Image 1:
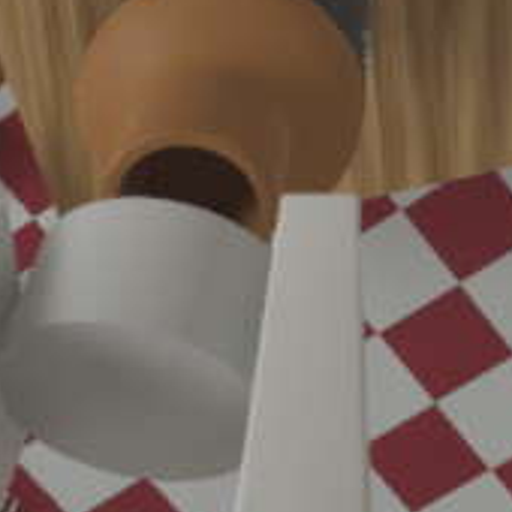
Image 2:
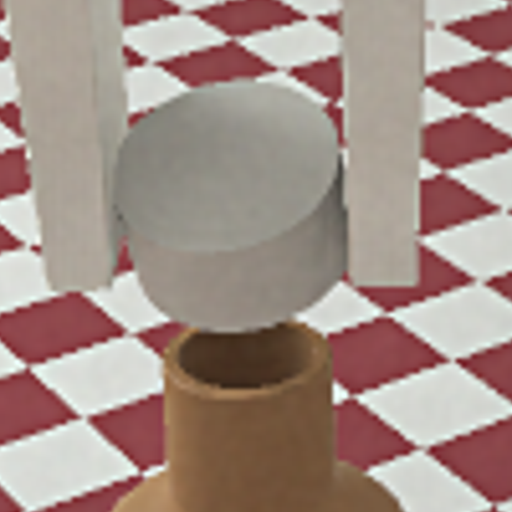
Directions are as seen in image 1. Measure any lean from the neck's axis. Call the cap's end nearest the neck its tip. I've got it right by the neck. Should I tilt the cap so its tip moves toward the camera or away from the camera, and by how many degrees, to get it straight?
Tip away from the camera, 22°

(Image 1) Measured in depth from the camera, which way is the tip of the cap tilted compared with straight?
Toward the camera

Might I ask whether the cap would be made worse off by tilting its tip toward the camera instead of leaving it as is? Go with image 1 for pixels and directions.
Yes
